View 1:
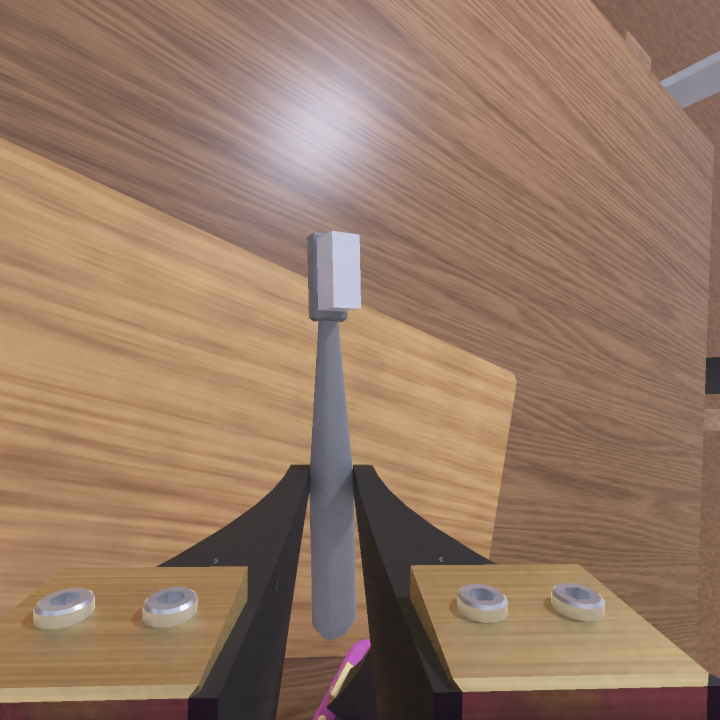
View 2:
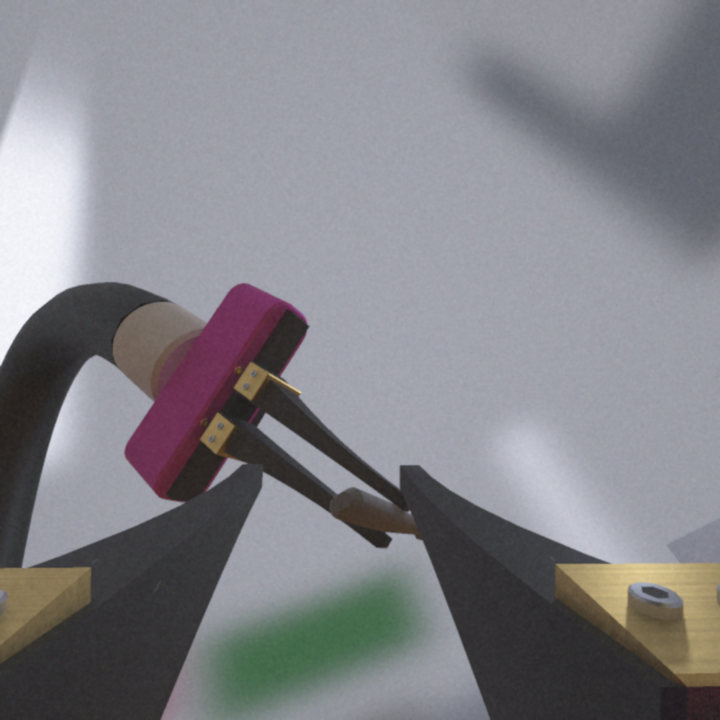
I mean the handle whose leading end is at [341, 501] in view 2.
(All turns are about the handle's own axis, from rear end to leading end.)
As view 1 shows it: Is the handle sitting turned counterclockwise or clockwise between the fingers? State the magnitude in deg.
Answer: 30 degrees counterclockwise

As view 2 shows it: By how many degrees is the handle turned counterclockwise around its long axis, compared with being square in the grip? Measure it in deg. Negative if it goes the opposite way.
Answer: -30

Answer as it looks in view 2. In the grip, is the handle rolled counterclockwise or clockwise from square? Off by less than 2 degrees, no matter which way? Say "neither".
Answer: Clockwise

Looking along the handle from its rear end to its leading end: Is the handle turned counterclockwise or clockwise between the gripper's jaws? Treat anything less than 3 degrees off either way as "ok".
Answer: Counterclockwise
